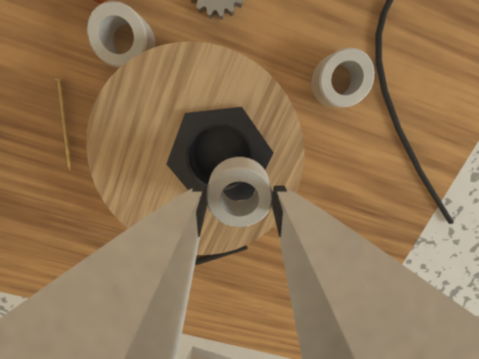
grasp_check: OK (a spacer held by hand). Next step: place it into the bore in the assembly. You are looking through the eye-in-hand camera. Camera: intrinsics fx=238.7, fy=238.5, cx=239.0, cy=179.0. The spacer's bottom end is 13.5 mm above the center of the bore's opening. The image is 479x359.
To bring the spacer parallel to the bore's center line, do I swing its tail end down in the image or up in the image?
Up

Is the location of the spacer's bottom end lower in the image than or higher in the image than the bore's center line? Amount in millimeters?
Lower, 13.2 mm

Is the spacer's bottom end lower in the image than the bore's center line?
Yes
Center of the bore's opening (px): (219, 158)
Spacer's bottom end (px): (239, 185)
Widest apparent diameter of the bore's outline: 63 px
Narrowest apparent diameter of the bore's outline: 61 px
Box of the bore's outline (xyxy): [188, 126, 251, 188]
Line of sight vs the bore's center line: 13°
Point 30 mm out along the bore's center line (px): (215, 171)
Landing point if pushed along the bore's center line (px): (239, 178)
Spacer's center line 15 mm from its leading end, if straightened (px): (239, 194)
